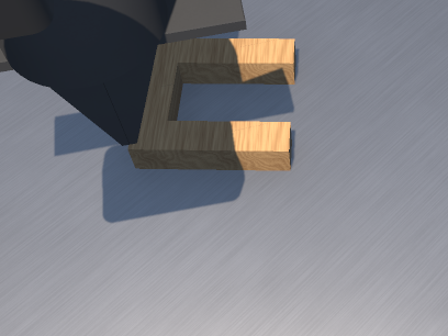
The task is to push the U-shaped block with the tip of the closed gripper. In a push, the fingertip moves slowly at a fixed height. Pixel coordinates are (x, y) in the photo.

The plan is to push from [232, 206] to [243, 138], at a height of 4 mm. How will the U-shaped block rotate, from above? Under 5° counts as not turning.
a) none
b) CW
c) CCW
c

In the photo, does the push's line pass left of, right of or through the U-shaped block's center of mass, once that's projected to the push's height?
Right of it

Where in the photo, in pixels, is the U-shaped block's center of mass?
[206, 101]

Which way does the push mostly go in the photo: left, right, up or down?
up
